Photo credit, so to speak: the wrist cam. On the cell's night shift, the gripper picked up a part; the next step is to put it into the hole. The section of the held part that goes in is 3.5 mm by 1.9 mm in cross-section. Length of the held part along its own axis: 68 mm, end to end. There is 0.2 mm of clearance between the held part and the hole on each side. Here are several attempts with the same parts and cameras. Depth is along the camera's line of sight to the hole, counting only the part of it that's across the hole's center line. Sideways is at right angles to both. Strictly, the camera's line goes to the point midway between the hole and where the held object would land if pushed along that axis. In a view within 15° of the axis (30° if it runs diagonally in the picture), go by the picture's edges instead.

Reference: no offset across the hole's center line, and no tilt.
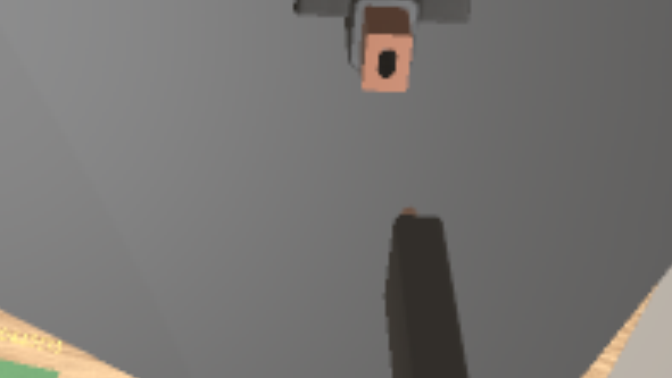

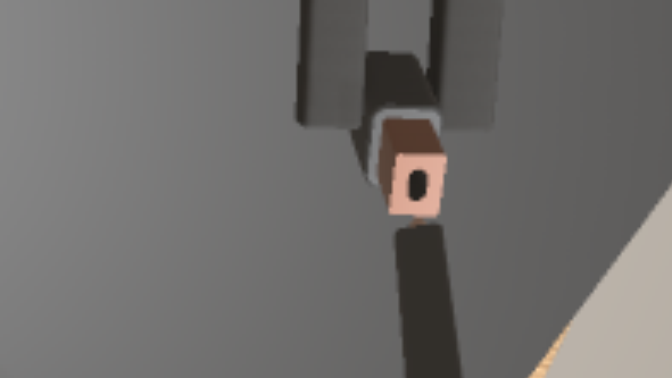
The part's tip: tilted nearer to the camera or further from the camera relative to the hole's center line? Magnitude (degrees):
further, 4 deg
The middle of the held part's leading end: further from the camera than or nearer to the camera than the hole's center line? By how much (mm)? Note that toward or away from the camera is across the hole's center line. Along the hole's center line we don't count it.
nearer, 1.8 mm

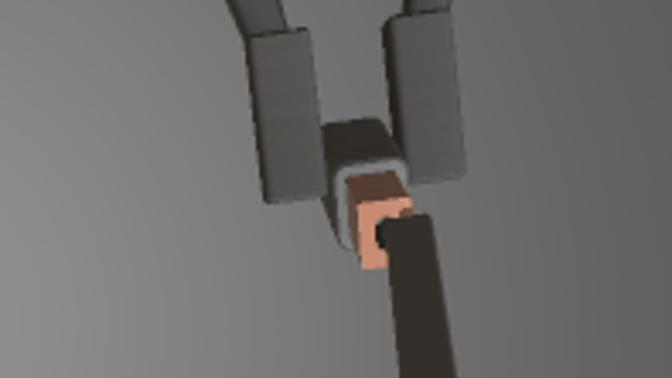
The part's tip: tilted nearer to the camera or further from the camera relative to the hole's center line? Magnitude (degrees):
nearer, 5 deg
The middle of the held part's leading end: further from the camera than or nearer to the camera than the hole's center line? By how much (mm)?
nearer, 0.5 mm
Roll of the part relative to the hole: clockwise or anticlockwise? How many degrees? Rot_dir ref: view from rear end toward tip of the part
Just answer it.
anticlockwise, 4 deg

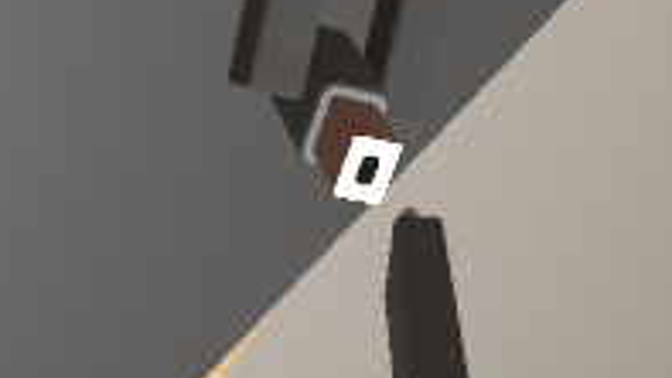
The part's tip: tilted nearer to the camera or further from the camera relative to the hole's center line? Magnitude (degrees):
further, 9 deg
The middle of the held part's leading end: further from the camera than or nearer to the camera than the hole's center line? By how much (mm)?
further, 1.3 mm
